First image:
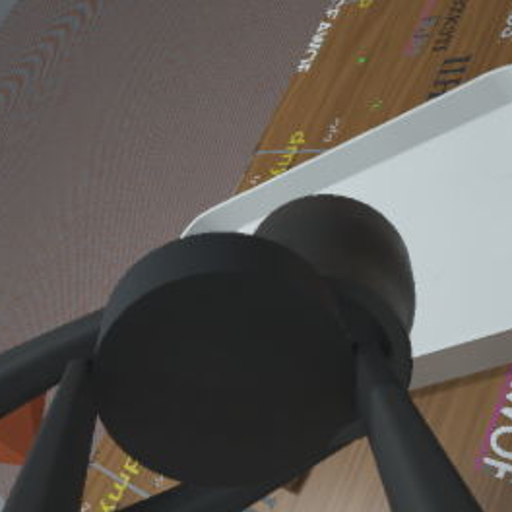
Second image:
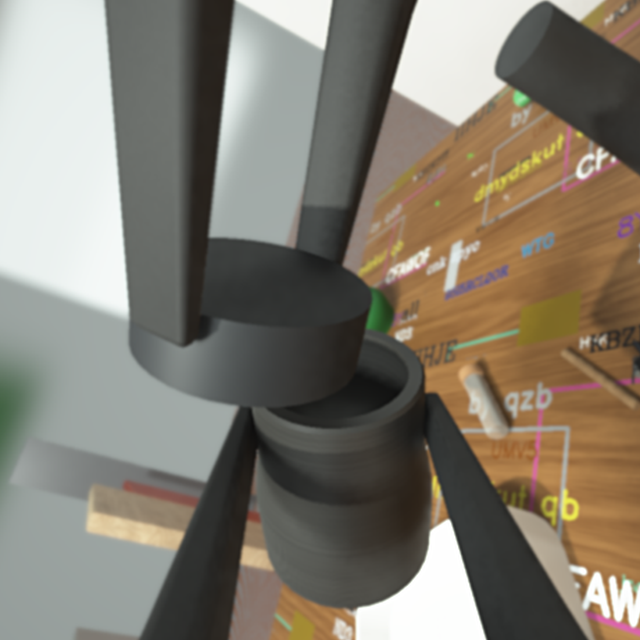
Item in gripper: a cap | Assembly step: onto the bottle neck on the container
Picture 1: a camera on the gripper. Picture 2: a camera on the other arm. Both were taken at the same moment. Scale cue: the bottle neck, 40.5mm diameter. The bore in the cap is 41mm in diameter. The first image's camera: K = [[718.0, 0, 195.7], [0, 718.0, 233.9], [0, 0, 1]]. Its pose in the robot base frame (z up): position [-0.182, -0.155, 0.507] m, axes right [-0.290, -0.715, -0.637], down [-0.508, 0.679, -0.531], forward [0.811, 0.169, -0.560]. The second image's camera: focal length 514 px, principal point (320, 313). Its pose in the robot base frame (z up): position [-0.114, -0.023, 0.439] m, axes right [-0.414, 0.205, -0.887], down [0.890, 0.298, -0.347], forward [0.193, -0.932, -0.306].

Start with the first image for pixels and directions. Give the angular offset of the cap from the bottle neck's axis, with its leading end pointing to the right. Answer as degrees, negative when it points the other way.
-15
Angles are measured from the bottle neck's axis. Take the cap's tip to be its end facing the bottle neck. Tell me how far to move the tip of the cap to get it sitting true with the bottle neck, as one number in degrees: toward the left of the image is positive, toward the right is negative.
-15°
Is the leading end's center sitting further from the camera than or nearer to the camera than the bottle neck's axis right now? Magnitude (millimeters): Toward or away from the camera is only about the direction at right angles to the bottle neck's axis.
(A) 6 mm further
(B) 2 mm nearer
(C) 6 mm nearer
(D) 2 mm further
C
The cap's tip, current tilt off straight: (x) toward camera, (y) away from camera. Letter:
x
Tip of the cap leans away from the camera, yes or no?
No
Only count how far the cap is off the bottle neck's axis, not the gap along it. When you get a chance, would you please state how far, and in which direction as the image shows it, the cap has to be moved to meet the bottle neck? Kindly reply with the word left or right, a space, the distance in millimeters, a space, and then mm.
right 18 mm
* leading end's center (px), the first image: (220, 338)
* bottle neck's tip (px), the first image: (311, 362)
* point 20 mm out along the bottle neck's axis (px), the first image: (303, 411)
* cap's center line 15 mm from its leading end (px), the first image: (224, 387)
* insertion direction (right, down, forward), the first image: [0.22, -0.28, 0.93]
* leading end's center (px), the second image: (247, 343)
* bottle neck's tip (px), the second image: (336, 370)
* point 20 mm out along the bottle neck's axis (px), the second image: (330, 293)
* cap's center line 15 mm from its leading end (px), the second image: (256, 274)
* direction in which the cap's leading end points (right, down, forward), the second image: [-0.18, 0.90, 0.39]
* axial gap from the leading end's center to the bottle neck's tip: 14 mm
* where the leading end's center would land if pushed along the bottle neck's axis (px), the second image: (256, 398)
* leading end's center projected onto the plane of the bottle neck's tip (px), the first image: (233, 310)
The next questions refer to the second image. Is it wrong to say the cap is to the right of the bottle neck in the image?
Yes
